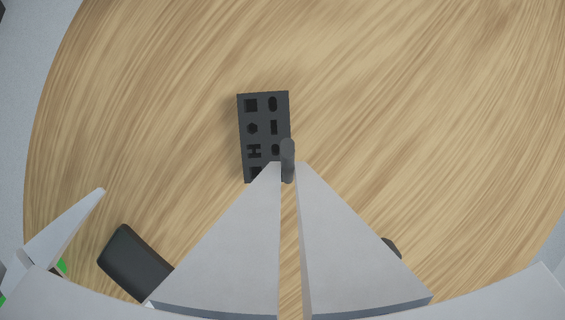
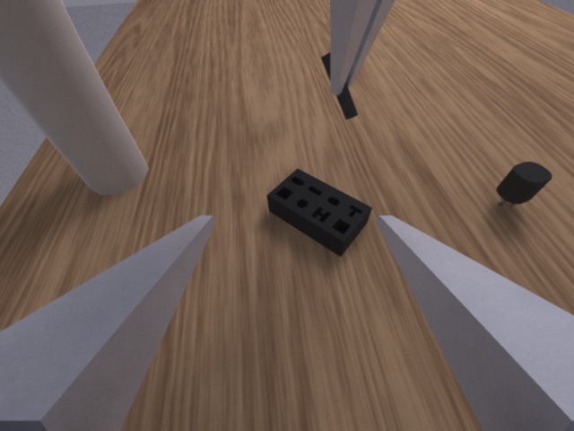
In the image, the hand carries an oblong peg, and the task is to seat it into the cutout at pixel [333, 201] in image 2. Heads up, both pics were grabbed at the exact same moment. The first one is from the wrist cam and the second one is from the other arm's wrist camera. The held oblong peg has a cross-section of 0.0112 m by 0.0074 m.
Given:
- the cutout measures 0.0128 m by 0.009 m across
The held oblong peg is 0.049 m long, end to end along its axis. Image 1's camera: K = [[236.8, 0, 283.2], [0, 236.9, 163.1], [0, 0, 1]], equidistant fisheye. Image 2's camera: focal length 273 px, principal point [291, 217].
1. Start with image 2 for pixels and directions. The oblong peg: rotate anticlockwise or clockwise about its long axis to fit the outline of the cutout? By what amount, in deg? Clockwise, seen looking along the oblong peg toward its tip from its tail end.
anticlockwise, 3°
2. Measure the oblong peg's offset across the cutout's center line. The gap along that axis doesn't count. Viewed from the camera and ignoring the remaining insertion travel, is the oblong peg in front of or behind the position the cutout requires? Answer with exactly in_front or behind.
behind
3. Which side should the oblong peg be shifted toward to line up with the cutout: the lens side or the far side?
the lens side
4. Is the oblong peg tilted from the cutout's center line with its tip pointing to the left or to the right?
right
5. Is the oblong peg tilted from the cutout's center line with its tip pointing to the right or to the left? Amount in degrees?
right, 31°
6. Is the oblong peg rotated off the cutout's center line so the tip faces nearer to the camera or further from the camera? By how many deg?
nearer, 18°
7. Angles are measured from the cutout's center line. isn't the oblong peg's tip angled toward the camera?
yes
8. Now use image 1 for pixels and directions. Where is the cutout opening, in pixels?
[275, 150]
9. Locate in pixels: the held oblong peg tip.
[287, 176]
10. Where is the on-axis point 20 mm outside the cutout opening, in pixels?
[274, 154]
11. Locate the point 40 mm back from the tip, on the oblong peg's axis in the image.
[287, 154]
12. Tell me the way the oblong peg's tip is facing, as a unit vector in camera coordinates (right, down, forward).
[0.02, 0.33, 0.94]
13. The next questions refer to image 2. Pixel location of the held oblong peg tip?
[351, 116]
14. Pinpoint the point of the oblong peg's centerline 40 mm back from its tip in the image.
[332, 66]
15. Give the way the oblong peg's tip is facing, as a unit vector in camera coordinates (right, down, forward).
[0.46, 0.78, 0.42]
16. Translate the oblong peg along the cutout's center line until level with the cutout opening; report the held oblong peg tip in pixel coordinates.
[338, 194]
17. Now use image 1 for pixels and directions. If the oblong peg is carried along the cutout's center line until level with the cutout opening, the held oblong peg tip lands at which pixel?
[286, 148]
